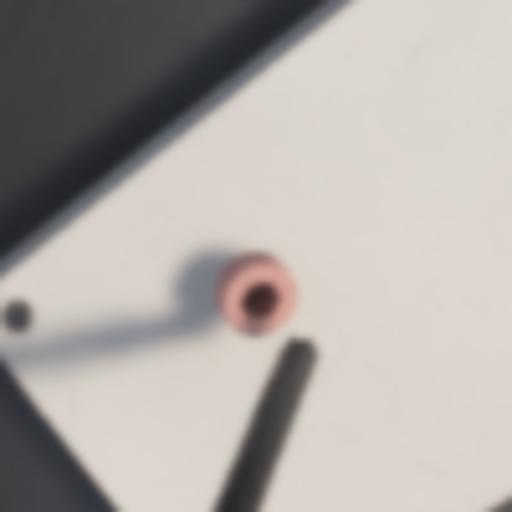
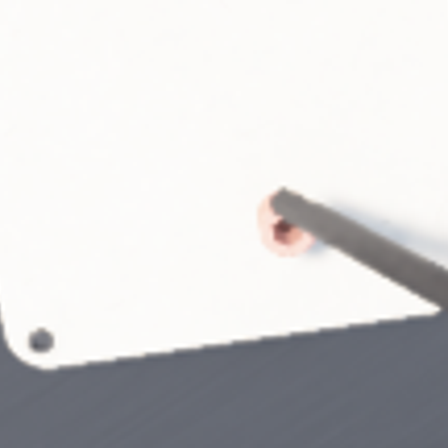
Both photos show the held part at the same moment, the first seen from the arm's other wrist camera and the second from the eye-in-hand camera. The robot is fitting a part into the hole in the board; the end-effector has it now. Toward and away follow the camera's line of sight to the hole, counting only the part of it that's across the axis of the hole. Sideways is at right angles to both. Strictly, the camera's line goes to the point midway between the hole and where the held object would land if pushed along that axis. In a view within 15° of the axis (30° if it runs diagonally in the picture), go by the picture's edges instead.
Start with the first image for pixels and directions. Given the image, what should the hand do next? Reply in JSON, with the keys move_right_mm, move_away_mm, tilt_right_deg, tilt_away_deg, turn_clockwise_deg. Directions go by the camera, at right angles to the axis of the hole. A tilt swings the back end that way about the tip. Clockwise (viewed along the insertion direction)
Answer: {"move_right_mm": -0.9, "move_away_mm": -7.2, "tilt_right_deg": 24, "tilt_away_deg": -1, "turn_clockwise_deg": -4}
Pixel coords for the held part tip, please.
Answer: [299, 351]
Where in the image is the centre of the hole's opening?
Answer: [260, 301]
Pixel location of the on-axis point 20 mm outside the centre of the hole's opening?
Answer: [285, 343]
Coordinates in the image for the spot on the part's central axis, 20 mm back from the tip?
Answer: [266, 434]
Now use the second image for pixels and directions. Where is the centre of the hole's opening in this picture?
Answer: [288, 231]
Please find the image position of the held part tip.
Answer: [282, 201]
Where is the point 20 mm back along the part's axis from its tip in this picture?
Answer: [344, 235]
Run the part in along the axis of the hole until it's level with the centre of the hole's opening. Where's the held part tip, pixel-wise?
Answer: [280, 191]
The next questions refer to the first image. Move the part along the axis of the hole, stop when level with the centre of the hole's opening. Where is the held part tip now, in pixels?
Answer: [292, 340]
